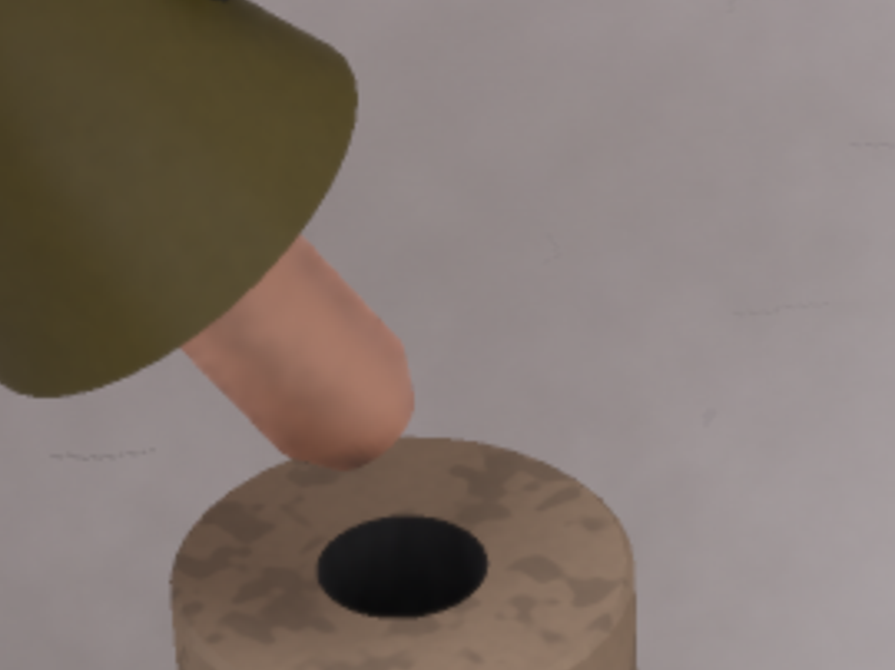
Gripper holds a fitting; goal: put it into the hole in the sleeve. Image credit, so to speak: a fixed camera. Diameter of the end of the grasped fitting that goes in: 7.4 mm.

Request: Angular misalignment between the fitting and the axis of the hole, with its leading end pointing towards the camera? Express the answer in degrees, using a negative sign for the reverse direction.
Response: -2
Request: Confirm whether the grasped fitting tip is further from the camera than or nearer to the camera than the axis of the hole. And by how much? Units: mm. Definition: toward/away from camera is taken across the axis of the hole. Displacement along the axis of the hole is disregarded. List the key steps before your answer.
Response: Leading end at (369, 427), hole at (402, 566)
Gap along the axis ≈ 6.8 mm
Pushed straight in, it lands at (377, 547)
Its miss has a component of 20.2 px further from the camera
Scale that way ≈ 13.03 px/mm
Offset = 20.2 / 13.03 = 1.6 mm
=> Further, 1.6 mm
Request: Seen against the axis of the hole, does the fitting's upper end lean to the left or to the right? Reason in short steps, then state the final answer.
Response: Leading end at (369, 427)
20 mm back along its center line: (92, 136)
If it were straight, that would be at (347, 46)
The difference has a component of 259.8 px to the left
At about 23.4 px/mm, that's 259.8 / 23.4 = 11.1 mm
Its upper end leans asin(11.1 / 20) = 34° that way, so its leading end points to the right
=> Left
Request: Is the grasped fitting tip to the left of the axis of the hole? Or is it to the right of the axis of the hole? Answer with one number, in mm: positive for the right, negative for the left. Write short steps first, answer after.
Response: Leading end at (369, 427), hole at (402, 566)
Gap along the axis ≈ 6.8 mm
Pushed straight in, it lands at (377, 547)
Its miss has a component of 24.1 px to the left
Scale that way ≈ 21.83 px/mm
Offset = 24.1 / 21.83 = 1.1 mm
=> -1.1
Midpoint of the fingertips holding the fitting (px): (69, 103)
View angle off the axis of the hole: 53°
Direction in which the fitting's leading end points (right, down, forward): [0.55, 0.63, 0.55]
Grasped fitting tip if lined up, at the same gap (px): (395, 445)
